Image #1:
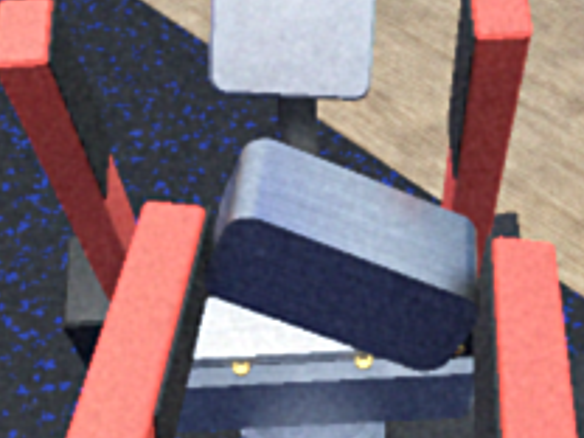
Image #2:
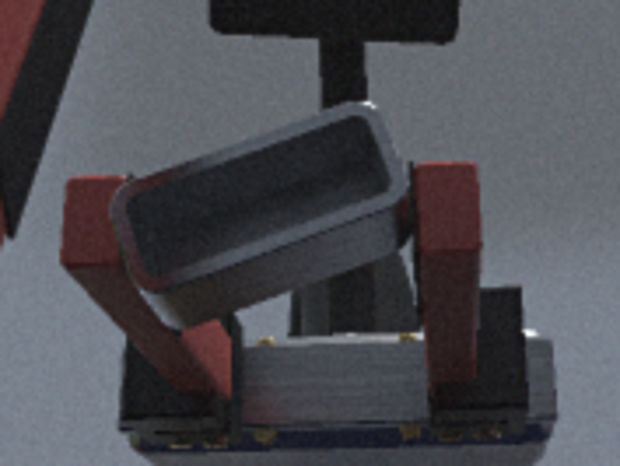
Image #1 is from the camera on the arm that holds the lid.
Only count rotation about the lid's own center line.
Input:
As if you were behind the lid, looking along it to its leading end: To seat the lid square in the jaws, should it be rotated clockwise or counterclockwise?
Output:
Counterclockwise
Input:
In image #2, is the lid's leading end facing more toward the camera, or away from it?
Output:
Toward
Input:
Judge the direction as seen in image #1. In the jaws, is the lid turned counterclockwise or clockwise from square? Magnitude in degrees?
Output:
Clockwise, 19 degrees
